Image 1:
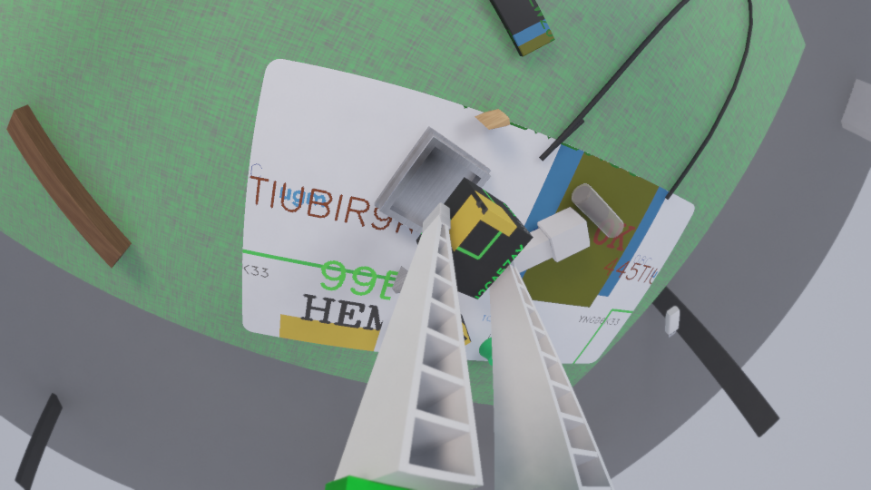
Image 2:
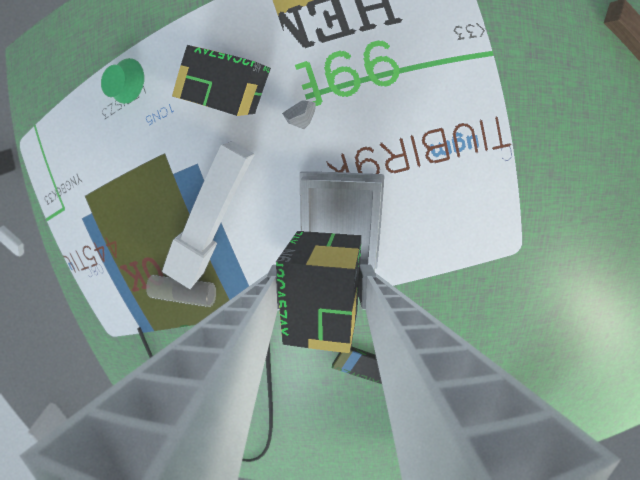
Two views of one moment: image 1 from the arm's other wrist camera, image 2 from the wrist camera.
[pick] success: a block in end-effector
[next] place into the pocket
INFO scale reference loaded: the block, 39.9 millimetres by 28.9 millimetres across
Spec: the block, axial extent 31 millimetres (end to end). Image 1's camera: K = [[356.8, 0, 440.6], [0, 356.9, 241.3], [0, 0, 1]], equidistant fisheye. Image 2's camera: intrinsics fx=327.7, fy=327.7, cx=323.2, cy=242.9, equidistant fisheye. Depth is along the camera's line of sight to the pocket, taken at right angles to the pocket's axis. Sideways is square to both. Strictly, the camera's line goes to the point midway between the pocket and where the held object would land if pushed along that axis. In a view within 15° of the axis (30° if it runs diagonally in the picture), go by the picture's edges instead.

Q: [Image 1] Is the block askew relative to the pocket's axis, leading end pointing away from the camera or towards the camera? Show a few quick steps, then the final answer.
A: Leading end at (461, 221)
30 mm back along its center line: (481, 256)
If it were straight, that would be at (477, 254)
The difference has a component of 4.5 px away from the camera
At about 1.83 px/mm, that's 4.5 / 1.83 = 2.5 mm
Its tail end leans asin(2.5 / 30) = 5° that way, so its leading end points towards the camera
=> Towards
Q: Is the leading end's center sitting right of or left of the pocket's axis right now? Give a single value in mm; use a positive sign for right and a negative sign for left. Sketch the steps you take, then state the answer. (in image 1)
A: Leading end at (461, 221), pocket at (435, 193)
Gap along the axis ≈ 43.2 mm
Pushed straight in, it lands at (444, 188)
Its miss has a component of 10.3 px right
Scale that way ≈ 1.65 px/mm
Offset = 10.3 / 1.65 = 6.2 mm
=> 6.2
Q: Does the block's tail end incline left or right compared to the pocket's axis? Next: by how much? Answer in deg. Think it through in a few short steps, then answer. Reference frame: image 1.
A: Leading end at (461, 221)
30 mm back along its center line: (481, 256)
If it were straight, that would be at (477, 254)
The difference has a component of 2.8 px right
At about 2.3 px/mm, that's 2.8 / 2.3 = 1.2 mm
Its tail end leans asin(1.2 / 30) = 2° that way, so its leading end points left
=> 2 degrees right
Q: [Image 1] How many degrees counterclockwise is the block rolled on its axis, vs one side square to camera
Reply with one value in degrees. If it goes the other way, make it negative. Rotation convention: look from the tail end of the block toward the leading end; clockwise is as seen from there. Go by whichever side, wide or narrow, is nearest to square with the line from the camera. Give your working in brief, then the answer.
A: Across its leading end, its midline runs from (438, 250) to (486, 190)
Square to the camera, that would run from (427, 241) to (495, 201)
So it's rolled about 26° counterclockwise
=> 26
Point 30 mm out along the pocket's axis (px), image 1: (445, 215)
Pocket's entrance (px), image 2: (339, 228)
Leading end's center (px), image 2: (328, 272)
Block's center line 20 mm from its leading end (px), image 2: (320, 295)
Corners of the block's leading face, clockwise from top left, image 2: (297, 230), (361, 235), (357, 310), (300, 304)
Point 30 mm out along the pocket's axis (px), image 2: (336, 250)
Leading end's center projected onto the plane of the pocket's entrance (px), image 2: (334, 236)
